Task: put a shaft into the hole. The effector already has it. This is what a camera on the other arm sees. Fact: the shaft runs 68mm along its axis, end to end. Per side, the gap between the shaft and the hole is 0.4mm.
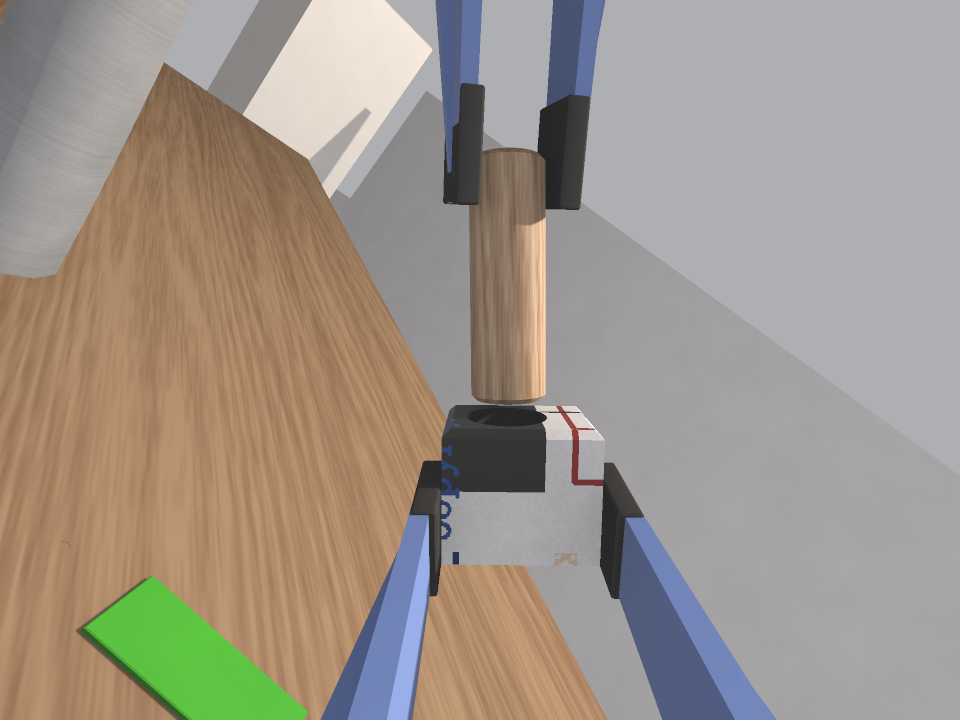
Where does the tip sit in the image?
(508, 398)
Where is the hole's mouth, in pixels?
(506, 416)
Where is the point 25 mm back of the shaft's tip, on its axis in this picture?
(507, 312)
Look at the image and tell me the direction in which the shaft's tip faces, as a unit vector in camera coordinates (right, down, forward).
[0.01, 0.99, 0.10]
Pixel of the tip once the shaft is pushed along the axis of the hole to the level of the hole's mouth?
(508, 409)
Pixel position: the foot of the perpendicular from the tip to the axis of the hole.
(506, 405)
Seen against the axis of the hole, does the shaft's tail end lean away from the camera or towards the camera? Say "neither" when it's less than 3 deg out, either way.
neither
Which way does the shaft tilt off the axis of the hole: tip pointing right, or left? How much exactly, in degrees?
1.3 deg right
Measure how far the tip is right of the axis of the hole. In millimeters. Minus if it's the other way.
0.4
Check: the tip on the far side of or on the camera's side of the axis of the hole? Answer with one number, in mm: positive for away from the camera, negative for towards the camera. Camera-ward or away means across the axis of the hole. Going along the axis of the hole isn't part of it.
8.7
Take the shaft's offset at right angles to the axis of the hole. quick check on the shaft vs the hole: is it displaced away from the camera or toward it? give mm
away from the camera, 8.7 mm
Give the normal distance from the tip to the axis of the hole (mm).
8.7
